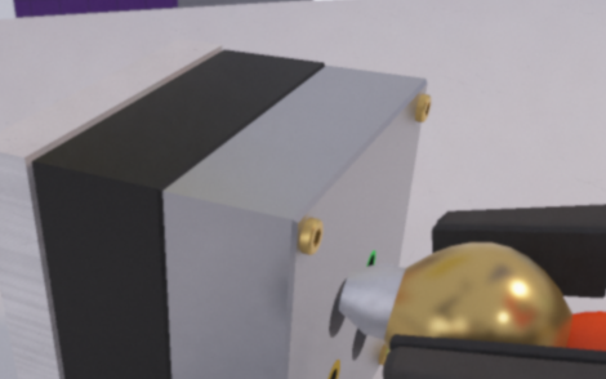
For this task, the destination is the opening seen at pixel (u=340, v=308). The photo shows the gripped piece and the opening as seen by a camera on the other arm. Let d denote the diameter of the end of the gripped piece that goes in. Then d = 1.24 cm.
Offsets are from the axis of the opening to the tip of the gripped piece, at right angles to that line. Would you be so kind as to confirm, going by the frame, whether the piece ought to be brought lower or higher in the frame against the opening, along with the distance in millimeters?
Lower, 3.5 mm
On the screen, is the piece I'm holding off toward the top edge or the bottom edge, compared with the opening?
top
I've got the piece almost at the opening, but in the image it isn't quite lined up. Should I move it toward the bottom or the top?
bottom
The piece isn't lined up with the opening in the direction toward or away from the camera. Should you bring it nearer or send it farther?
Farther
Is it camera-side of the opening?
Yes.
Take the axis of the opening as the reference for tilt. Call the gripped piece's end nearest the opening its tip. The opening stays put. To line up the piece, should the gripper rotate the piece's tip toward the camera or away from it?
Rotate the tip 8° away from the camera.
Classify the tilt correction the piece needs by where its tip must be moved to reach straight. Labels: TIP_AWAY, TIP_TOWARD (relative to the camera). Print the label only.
TIP_AWAY
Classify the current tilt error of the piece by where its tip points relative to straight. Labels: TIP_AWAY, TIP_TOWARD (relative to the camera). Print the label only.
TIP_TOWARD
